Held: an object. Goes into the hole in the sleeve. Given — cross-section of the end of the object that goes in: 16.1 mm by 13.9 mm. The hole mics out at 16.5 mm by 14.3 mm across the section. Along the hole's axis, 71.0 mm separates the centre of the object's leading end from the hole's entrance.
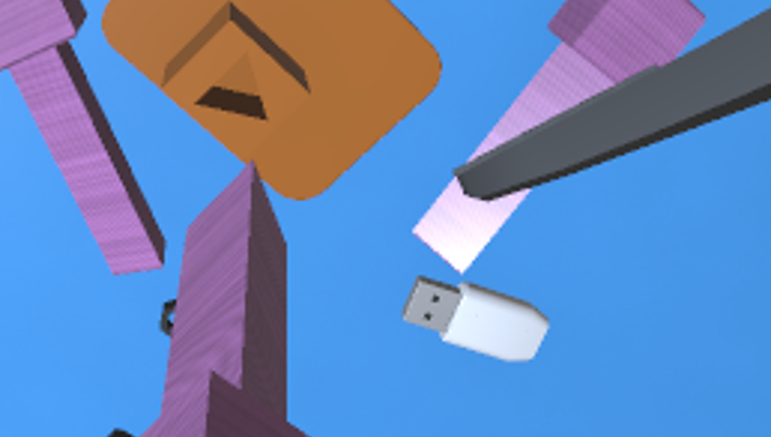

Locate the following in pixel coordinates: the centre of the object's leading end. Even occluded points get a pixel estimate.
(242, 209)

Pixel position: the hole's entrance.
(236, 91)

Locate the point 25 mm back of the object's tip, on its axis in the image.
(236, 298)

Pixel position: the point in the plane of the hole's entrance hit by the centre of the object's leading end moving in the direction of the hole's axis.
(236, 91)

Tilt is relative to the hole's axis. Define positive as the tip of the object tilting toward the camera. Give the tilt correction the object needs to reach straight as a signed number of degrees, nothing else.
-8

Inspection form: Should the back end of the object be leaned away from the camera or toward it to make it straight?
The back end should be leaned 8° toward the camera.

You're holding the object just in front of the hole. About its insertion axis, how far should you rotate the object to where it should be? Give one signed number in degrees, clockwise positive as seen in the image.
+4°

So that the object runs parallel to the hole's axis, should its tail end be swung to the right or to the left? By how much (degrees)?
3 degrees right

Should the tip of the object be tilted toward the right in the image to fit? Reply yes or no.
no
